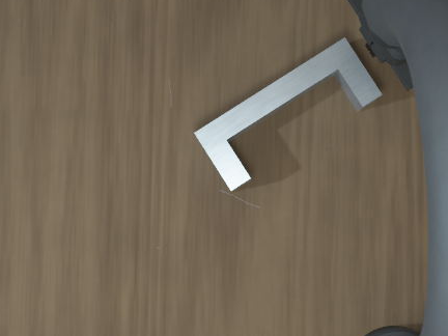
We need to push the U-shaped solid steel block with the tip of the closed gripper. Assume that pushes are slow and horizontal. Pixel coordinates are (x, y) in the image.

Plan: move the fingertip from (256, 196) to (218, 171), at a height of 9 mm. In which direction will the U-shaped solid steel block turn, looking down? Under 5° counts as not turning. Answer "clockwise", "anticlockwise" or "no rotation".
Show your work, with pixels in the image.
In the image, it goes mostly left.
The center of mass is at (281, 106).
The push's line passes below the center of mass.
Pushing left, below the center of mass, turns it clockwise.
Answer: clockwise
